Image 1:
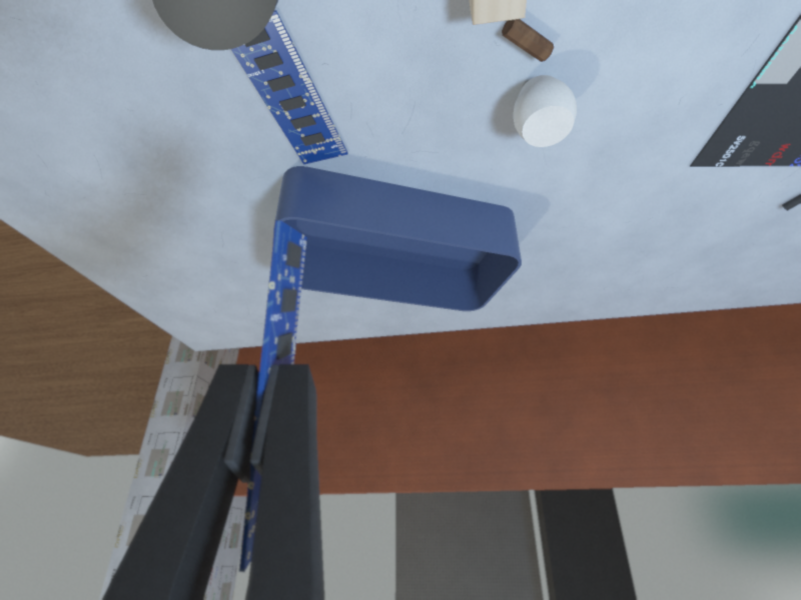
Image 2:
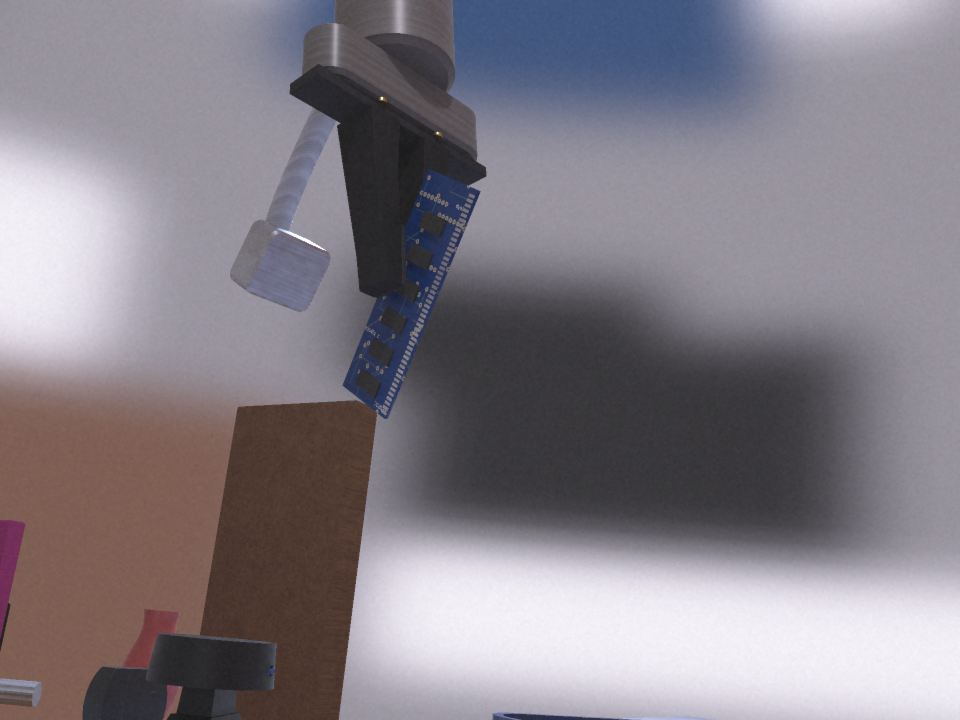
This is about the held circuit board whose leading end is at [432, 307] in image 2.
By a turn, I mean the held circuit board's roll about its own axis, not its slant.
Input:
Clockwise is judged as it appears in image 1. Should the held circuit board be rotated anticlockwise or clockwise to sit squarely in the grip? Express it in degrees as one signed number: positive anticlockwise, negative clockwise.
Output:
6.0
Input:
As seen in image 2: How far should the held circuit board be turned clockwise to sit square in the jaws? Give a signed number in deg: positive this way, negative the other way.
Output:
6.0
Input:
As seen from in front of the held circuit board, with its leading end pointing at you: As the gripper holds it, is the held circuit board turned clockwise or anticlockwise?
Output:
Anticlockwise
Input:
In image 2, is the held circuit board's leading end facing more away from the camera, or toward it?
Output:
Toward
